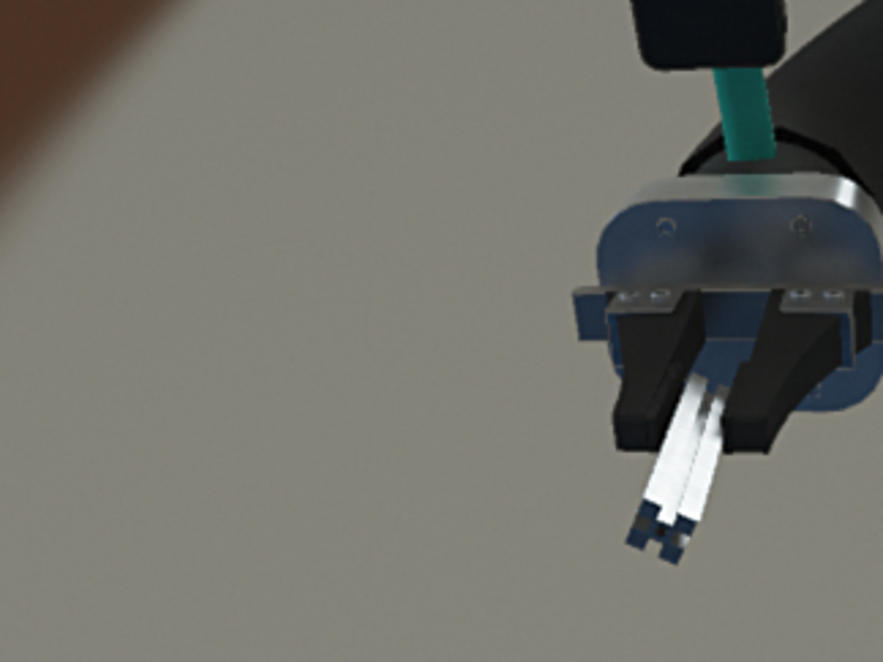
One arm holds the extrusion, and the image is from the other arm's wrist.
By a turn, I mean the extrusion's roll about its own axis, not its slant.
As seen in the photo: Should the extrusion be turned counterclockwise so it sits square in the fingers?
Yes

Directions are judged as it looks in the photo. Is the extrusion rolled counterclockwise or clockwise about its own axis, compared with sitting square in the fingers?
Clockwise

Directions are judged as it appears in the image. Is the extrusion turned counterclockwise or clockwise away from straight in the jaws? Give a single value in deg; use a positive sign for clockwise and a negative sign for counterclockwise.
26
